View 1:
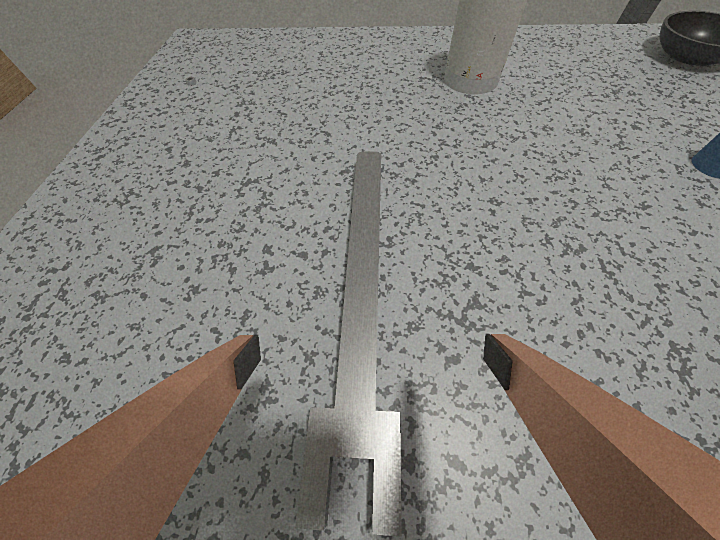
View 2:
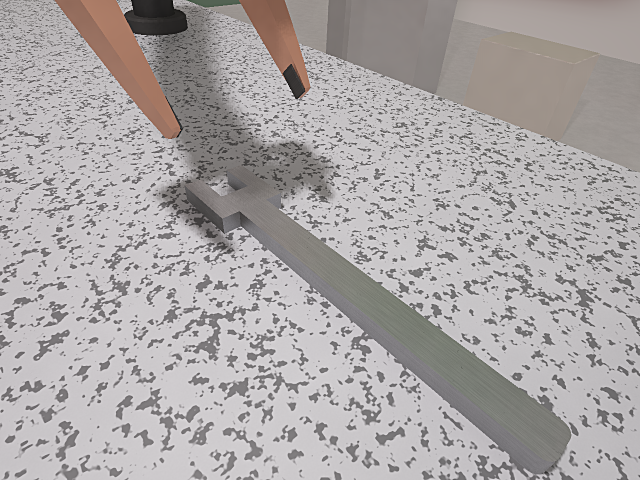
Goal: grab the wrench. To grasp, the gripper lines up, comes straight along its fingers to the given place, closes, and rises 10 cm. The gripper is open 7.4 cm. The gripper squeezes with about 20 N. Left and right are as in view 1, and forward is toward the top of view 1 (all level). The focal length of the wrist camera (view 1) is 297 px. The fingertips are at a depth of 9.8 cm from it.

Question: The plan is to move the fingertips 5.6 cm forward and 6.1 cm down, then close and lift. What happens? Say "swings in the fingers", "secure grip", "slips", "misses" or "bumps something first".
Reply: misses

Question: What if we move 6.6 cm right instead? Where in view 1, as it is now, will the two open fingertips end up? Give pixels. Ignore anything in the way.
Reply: [457, 344] and [690, 344]

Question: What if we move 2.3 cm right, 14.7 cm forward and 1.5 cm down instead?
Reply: [343, 122] and [462, 119]

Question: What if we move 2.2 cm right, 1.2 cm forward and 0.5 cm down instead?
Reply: [328, 317] and [532, 316]
